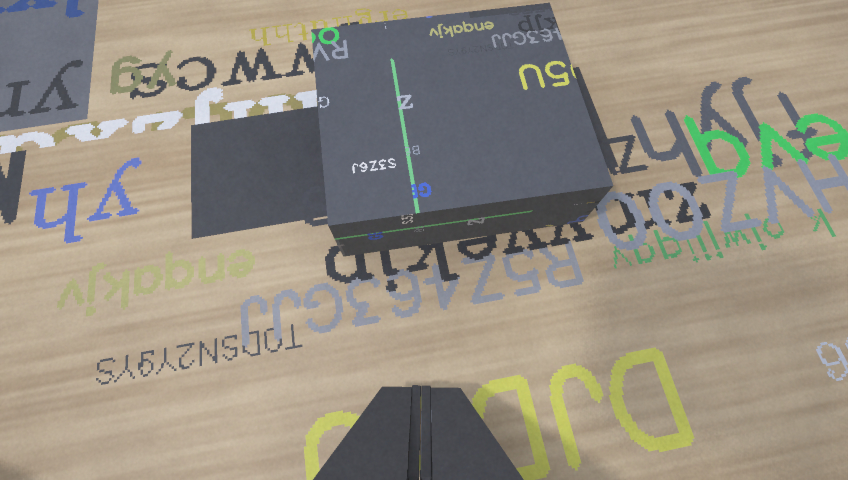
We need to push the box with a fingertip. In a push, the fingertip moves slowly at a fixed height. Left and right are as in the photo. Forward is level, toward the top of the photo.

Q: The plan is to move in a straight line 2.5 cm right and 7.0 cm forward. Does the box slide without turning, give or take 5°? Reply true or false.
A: false

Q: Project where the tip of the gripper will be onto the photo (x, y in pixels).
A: (498, 168)

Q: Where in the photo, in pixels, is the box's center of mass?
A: (448, 127)

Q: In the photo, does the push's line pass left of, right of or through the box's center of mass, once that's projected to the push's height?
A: Right of it

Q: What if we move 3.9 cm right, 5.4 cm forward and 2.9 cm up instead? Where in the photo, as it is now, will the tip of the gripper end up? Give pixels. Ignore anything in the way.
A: (579, 164)
